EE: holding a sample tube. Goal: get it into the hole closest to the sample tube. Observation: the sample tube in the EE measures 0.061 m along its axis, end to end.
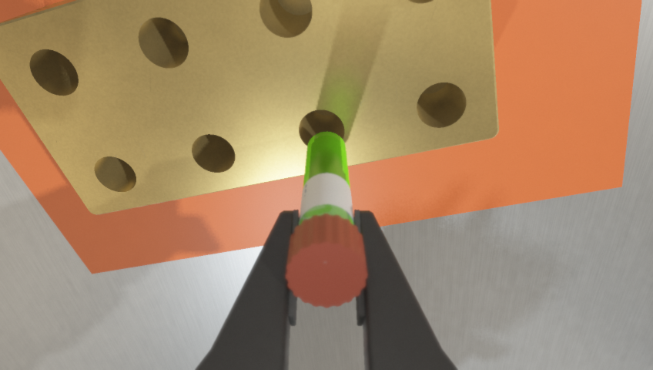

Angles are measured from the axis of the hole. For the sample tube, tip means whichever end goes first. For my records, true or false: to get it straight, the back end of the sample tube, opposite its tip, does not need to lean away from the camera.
False

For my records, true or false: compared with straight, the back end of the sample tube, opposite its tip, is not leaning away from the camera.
True

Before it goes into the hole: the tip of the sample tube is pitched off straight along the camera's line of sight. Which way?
Away from the lens

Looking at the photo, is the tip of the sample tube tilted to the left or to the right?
To the left.

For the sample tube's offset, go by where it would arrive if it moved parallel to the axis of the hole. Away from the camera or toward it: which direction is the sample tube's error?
Away from the camera.

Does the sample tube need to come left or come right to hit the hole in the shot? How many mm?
Left, 2.3 mm

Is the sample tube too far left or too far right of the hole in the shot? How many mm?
Right, 2.3 mm

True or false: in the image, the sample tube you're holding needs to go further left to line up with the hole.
True
